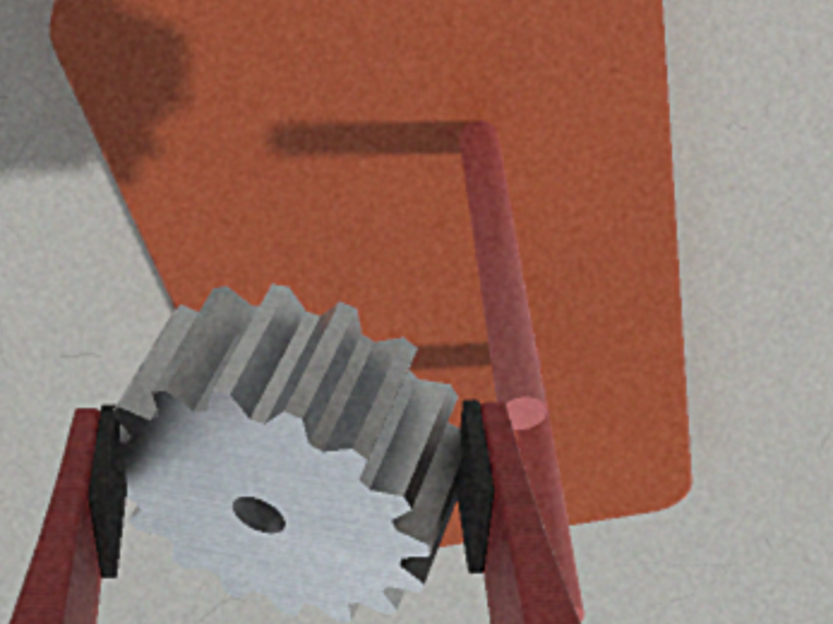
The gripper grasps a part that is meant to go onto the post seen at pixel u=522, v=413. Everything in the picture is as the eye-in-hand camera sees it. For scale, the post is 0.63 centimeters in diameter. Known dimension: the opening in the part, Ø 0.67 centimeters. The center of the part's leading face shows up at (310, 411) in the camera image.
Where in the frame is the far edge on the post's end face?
(522, 429)

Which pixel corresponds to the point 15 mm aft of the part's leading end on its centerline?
(264, 504)

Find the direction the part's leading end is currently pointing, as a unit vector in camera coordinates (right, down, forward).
[0.37, -0.75, 0.55]

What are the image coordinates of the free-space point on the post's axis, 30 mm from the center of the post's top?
(553, 603)

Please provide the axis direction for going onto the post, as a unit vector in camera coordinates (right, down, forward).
[-0.01, -0.78, 0.63]

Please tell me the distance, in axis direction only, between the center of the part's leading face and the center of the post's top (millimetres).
8 mm

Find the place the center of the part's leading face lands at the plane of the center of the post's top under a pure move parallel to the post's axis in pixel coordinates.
(309, 364)

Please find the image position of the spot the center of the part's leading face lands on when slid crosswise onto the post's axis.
(530, 459)

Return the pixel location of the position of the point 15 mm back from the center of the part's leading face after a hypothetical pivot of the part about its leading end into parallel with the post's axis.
(312, 507)

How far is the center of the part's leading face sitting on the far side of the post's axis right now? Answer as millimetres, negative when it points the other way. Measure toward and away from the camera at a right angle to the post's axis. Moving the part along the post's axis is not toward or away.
-13

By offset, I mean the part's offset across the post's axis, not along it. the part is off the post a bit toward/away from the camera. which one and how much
toward, 13 mm

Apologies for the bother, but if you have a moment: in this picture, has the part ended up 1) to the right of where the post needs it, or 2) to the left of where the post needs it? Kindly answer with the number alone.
2

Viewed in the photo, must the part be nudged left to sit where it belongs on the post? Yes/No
No

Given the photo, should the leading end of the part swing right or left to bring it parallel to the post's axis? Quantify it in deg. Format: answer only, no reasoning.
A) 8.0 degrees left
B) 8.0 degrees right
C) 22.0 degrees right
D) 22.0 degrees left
D
